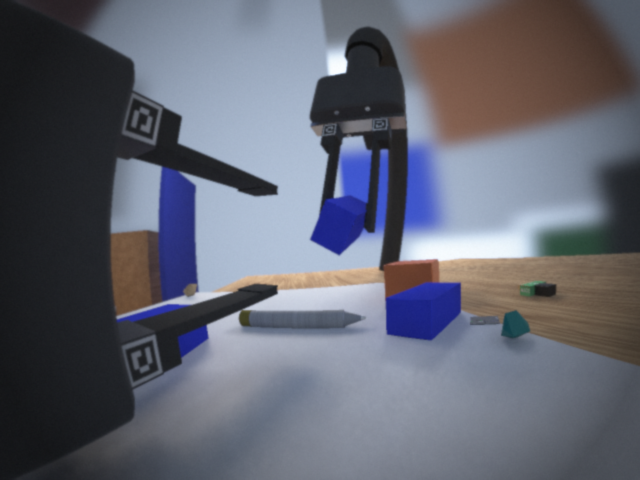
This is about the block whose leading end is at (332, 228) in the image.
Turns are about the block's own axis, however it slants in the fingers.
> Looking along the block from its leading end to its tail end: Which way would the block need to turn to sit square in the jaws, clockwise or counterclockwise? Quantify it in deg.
counterclockwise, 26°
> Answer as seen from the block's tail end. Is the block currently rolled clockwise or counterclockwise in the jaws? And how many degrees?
counterclockwise, 26°
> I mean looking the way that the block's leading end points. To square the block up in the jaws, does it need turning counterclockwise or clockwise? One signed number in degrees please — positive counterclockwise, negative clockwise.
-26
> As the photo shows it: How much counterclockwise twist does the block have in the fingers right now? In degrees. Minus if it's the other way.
-26
